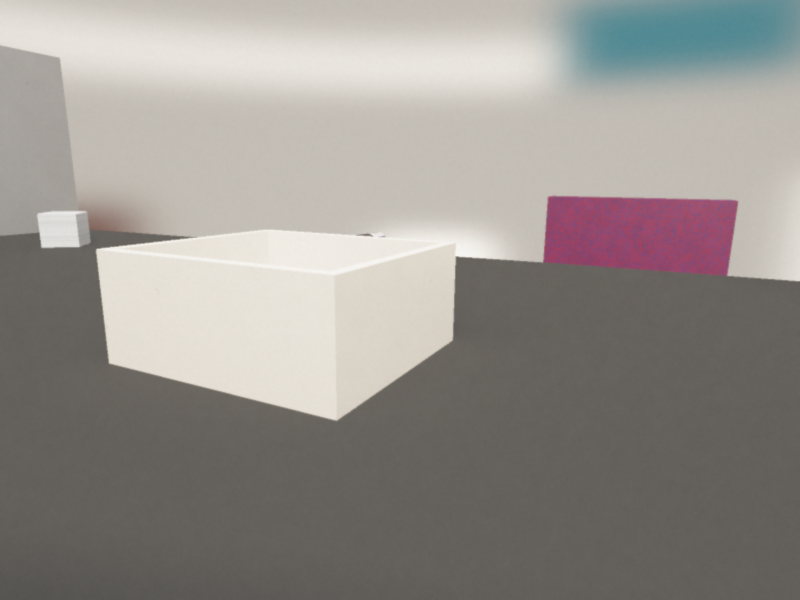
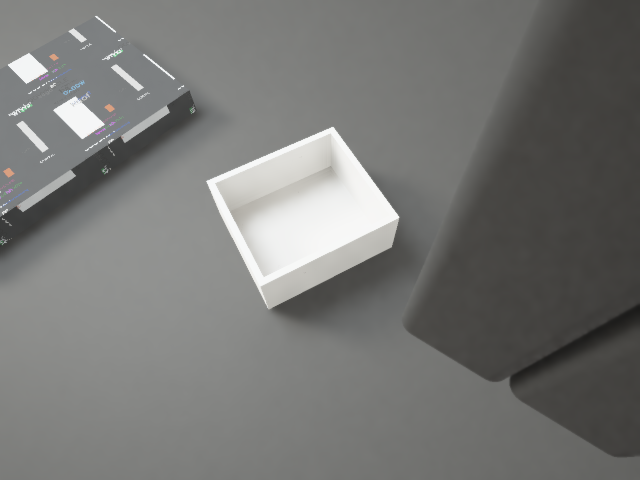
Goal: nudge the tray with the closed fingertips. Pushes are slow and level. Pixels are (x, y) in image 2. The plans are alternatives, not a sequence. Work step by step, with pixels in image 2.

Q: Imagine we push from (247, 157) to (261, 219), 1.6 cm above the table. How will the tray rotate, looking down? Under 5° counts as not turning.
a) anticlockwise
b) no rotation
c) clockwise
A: Center of mass: (302, 218)
Looking along the push, its line passes 2.6 cm right of the center of mass.
Pushing on the right turns it counterclockwise.
Answer: a

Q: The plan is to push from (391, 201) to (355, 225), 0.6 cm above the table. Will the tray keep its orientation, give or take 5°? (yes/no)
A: Center of mass: (302, 218)
Looking along the push, its line passes 2.1 cm left of the center of mass.
Pushing on the left turns it clockwise.
Answer: no

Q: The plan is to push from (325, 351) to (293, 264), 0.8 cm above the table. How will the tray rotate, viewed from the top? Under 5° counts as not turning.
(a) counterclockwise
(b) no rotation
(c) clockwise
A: Center of mass: (302, 218)
Looking along the push, its line passes 1.5 cm left of the center of mass.
Pushing on the left turns it clockwise.
Answer: c

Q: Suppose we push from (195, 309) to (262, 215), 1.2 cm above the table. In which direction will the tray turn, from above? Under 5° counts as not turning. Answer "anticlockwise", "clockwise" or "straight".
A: Center of mass: (302, 218)
Looking along the push, its line passes 2.6 cm left of the center of mass.
Pushing on the left turns it clockwise.
Answer: clockwise
